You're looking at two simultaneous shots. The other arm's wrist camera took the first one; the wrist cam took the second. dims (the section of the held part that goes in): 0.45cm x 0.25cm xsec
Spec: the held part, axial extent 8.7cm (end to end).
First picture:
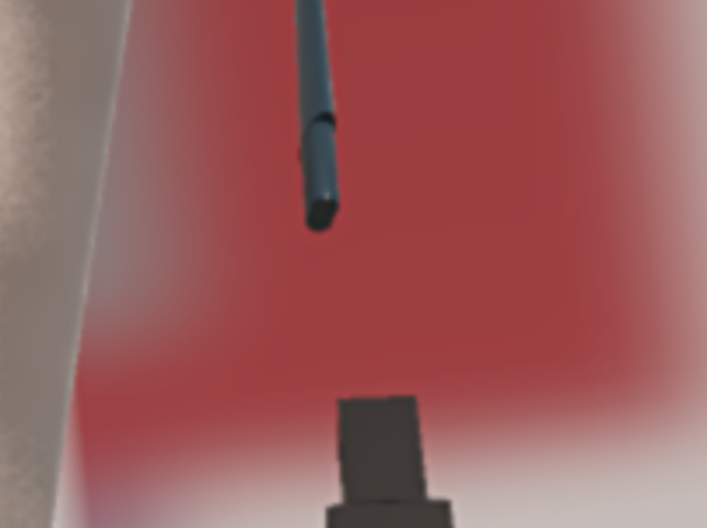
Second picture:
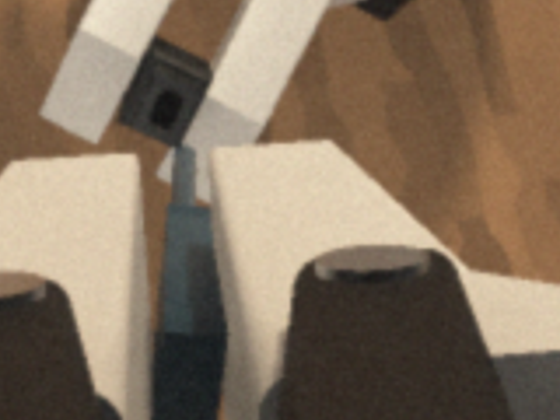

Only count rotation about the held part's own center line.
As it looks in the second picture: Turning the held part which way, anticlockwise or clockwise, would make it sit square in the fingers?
Anticlockwise
